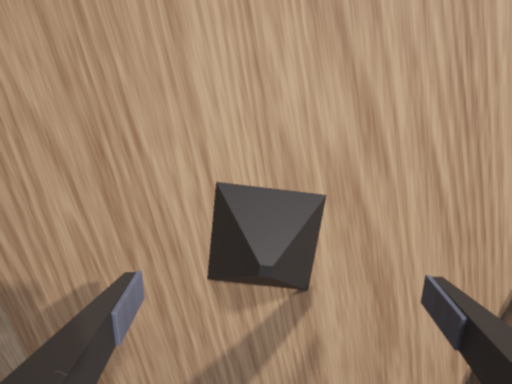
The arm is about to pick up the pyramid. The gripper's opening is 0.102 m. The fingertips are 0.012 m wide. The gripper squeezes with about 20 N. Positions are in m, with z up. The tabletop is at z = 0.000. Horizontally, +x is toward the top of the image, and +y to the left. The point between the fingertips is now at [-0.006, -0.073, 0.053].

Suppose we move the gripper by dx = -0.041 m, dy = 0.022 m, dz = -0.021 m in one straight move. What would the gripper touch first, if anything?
Nothing

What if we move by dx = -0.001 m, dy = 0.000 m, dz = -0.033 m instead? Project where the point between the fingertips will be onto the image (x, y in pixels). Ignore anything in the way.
[278, 247]
